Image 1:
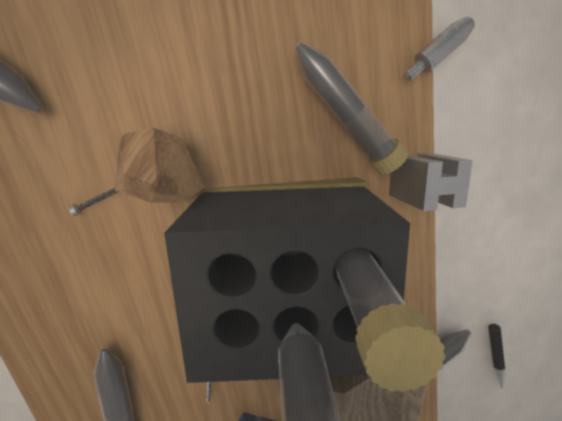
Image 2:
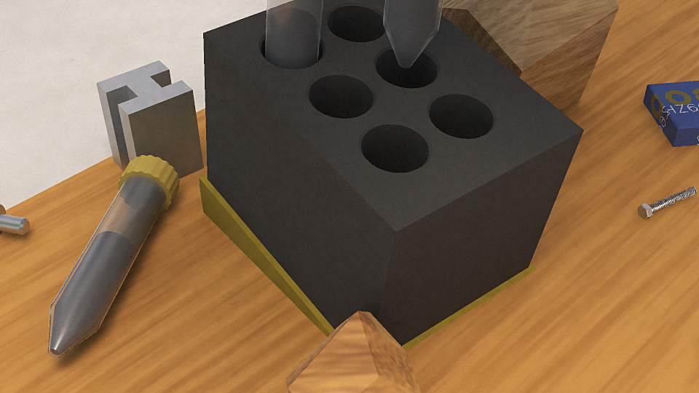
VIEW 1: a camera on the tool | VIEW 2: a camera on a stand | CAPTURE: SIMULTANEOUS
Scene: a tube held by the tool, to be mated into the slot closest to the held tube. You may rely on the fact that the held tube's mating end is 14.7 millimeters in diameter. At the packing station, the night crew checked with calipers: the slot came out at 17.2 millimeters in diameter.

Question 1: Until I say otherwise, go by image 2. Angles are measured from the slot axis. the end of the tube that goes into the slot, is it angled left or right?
right

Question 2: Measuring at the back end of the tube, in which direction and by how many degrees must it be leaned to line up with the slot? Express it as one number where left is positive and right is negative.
-2°

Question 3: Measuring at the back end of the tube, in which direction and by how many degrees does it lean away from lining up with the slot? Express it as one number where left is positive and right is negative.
+2°

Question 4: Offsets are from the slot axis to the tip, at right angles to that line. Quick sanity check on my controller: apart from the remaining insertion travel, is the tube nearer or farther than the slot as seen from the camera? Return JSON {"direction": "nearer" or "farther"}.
{"direction": "nearer"}

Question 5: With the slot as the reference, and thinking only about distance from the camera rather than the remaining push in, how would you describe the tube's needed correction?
Further from the camera
